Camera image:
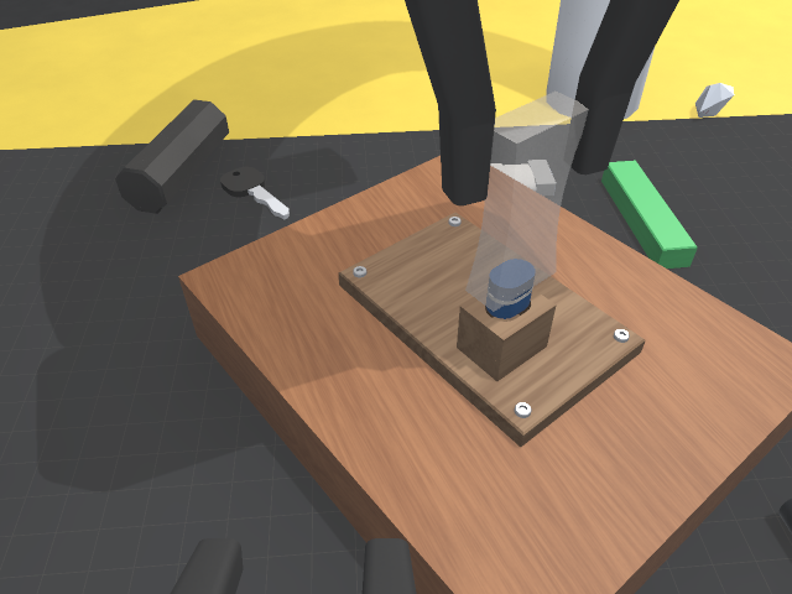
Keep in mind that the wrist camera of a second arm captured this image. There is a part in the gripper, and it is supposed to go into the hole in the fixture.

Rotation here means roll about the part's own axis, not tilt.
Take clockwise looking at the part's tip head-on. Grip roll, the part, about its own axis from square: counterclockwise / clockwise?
Clockwise
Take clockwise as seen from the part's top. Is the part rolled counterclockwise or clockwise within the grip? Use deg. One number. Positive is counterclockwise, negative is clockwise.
17
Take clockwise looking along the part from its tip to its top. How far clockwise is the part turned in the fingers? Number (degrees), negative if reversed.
17
